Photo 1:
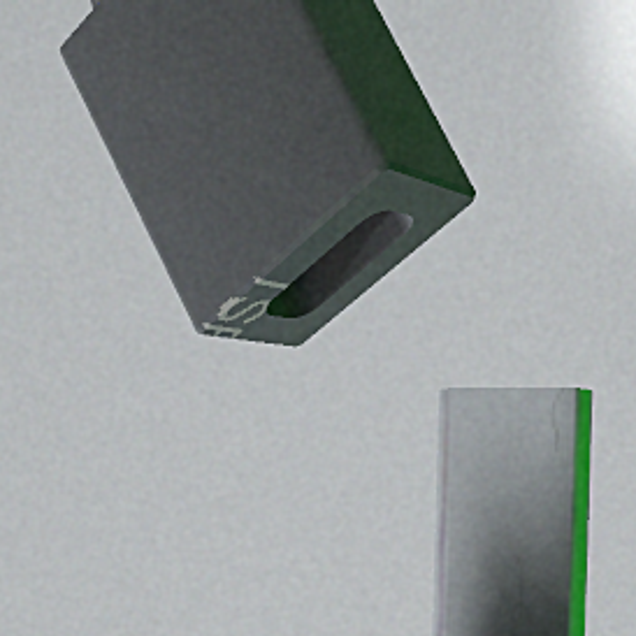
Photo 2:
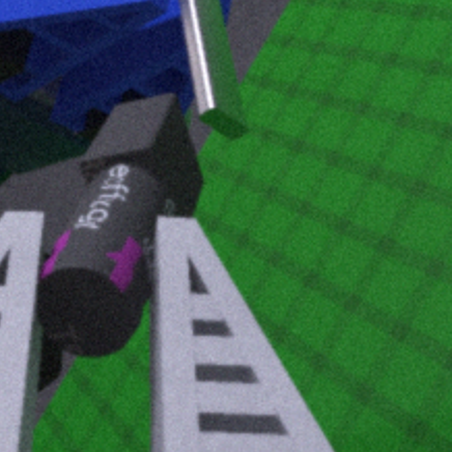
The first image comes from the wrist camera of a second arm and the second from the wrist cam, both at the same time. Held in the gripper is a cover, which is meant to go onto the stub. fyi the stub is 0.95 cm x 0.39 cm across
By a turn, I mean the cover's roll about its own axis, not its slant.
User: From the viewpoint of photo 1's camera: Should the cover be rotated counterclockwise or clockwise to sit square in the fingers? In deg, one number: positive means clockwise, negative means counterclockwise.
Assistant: -21

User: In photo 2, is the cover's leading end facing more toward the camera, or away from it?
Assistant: Away

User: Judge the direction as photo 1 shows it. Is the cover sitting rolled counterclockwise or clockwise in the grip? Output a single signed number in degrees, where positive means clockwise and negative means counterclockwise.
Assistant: 21

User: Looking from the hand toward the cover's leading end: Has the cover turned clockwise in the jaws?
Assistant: No
